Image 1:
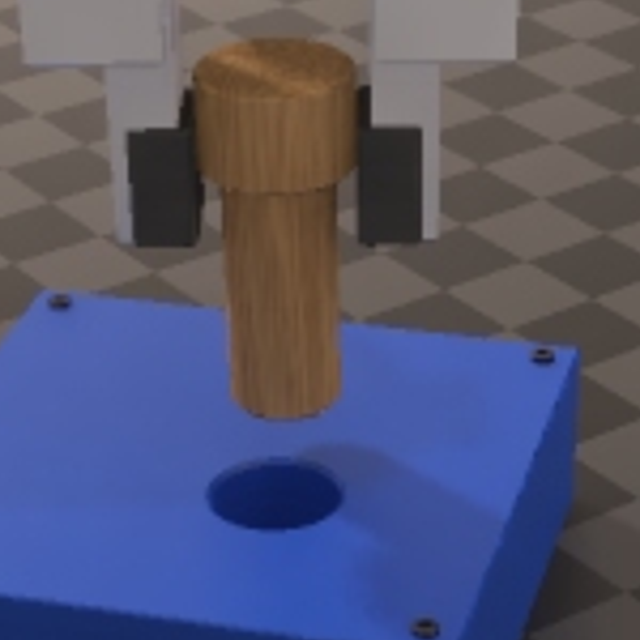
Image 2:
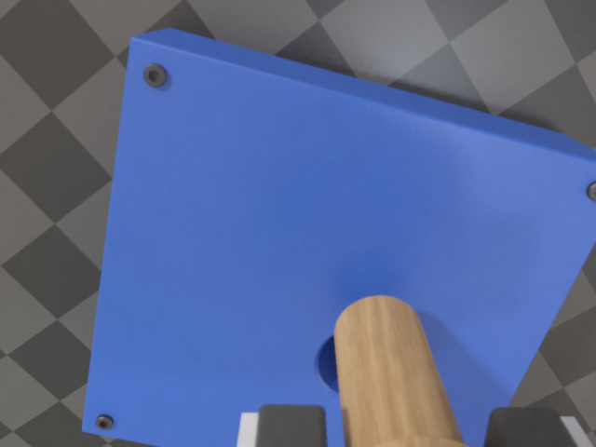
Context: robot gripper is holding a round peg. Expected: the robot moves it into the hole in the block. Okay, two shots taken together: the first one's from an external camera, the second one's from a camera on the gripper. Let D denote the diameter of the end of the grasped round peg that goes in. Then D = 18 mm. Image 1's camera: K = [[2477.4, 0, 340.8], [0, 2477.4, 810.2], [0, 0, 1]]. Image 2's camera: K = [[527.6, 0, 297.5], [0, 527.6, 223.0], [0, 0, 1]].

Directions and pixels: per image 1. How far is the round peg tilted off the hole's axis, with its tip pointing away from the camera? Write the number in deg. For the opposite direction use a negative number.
0
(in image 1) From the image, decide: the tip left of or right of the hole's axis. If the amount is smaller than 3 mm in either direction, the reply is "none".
none
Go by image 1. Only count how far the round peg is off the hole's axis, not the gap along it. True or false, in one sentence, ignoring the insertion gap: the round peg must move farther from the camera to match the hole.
False, it must not move farther from the camera.
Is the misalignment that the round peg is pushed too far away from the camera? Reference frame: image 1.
Yes
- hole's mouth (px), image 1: (276, 493)
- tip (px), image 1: (286, 397)
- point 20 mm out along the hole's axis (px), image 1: (271, 382)
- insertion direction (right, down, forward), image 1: [0.02, 0.78, 0.62]
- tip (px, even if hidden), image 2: (377, 330)
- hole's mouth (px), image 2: (362, 365)
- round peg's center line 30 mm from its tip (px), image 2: (402, 442)
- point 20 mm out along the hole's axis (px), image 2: (372, 429)
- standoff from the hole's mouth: 8.5 mm
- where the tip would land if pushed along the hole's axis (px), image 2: (372, 307)
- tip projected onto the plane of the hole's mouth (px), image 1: (287, 442)
